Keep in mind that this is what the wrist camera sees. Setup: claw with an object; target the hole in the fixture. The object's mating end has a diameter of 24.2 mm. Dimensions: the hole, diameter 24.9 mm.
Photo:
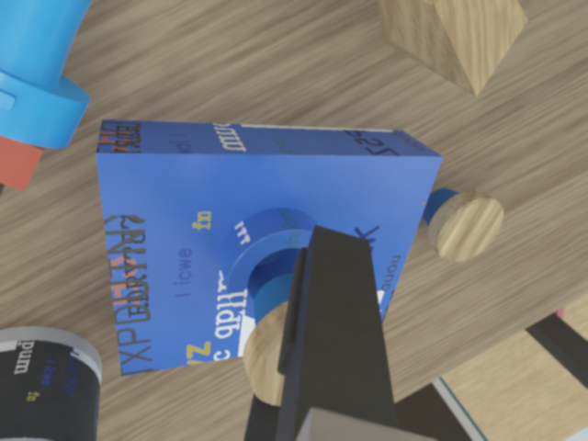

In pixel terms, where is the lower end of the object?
[283, 297]
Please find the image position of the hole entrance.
[284, 278]
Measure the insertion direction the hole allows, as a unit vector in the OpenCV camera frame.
[-0.32, -0.53, 0.79]
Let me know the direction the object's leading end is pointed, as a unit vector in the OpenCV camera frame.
[-0.36, -0.53, 0.77]
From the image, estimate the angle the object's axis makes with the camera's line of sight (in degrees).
49°
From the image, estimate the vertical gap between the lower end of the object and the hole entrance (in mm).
10.9 mm
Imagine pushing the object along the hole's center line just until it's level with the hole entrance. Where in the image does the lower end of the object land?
[272, 274]
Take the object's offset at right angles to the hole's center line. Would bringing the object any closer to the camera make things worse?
Yes
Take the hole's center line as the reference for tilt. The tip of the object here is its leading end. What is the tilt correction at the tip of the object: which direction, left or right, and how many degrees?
Right, 2°
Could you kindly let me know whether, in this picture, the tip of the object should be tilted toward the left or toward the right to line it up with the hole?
The tip should be tilted toward the right.
